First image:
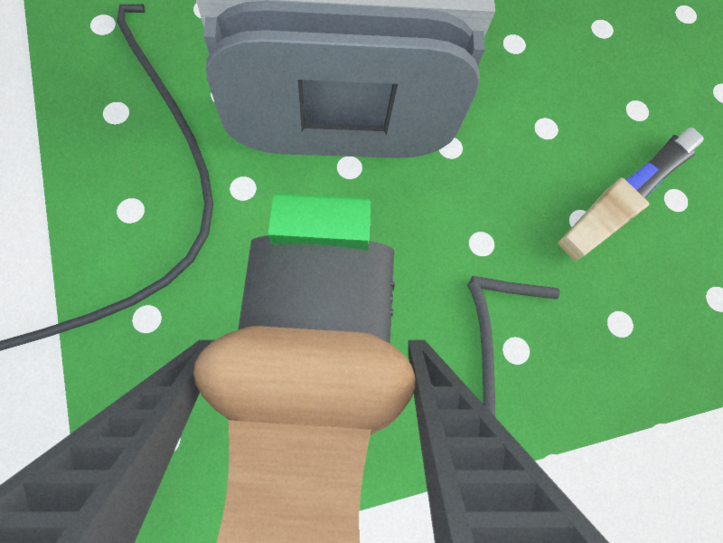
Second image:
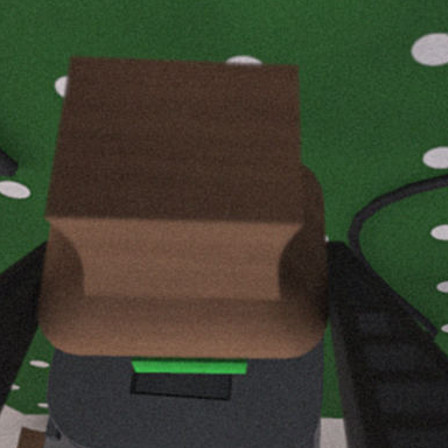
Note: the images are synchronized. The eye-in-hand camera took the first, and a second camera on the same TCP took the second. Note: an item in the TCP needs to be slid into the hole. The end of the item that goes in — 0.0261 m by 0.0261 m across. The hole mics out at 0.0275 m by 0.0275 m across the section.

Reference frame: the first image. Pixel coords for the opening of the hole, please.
(346, 110)
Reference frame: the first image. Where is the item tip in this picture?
(325, 216)
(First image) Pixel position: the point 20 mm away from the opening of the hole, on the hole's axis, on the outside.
(345, 166)
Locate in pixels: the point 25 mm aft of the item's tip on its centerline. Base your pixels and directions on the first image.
(317, 298)
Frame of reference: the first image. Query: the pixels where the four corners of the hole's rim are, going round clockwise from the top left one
(301, 81), (394, 85), (384, 133), (304, 131)
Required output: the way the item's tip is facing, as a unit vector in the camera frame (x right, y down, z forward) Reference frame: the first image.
[0.06, -0.94, 0.35]
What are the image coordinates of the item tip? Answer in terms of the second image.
(193, 320)
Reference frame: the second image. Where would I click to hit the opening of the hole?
(186, 347)
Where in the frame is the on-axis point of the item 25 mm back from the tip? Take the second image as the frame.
(191, 288)
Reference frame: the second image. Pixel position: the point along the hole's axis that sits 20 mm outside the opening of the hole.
(179, 323)
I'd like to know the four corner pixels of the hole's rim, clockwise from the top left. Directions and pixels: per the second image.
(147, 300), (235, 306), (227, 397), (133, 390)
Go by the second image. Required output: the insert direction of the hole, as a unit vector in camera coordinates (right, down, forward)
[0.00, 0.55, 0.83]
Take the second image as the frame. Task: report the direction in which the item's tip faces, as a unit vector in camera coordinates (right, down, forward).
[-0.06, 0.48, 0.87]
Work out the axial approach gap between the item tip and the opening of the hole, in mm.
38.8
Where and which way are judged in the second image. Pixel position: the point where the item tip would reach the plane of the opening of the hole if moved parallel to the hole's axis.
(203, 366)
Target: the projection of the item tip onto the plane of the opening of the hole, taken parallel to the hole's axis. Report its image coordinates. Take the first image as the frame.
(327, 99)
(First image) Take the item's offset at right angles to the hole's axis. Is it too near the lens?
Yes
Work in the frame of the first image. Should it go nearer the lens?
No
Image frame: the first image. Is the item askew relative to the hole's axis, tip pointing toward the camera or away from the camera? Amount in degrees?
4° away
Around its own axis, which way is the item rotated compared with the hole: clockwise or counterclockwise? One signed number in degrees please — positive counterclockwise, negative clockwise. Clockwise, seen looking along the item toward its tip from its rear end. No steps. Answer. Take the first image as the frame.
4
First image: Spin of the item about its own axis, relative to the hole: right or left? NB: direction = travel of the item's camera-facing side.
Left
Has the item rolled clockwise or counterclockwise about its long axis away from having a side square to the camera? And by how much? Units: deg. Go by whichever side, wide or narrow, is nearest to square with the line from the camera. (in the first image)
6° counterclockwise
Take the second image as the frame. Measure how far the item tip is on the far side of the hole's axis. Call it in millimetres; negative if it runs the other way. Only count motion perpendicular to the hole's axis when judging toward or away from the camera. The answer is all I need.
-7.2
